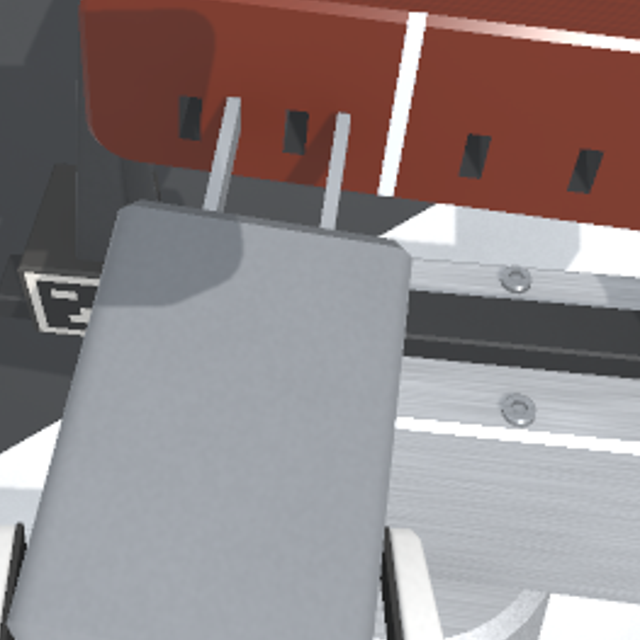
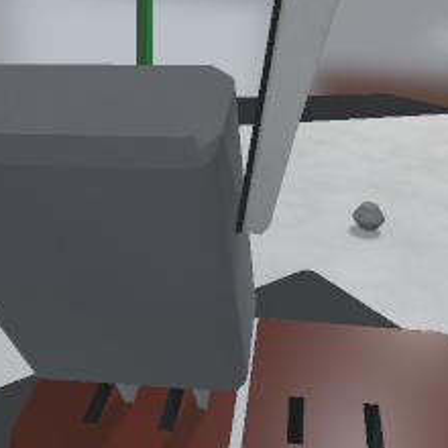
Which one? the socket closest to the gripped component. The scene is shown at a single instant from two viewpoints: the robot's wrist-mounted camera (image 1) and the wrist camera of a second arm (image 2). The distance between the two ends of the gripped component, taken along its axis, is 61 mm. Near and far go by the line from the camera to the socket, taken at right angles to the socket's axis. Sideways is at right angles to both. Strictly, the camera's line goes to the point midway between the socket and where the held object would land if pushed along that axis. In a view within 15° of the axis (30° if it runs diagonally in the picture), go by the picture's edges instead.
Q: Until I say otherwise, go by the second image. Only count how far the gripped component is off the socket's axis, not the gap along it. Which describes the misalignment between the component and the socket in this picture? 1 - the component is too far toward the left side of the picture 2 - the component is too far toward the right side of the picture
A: 2
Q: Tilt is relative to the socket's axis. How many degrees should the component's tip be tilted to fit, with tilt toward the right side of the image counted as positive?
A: -6°
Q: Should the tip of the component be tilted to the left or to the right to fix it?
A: The tip should be tilted to the left.
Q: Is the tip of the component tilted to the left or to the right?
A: The tip is tilted to the right.
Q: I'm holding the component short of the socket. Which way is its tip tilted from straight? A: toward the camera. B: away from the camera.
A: B
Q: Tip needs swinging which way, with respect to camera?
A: Toward the camera.
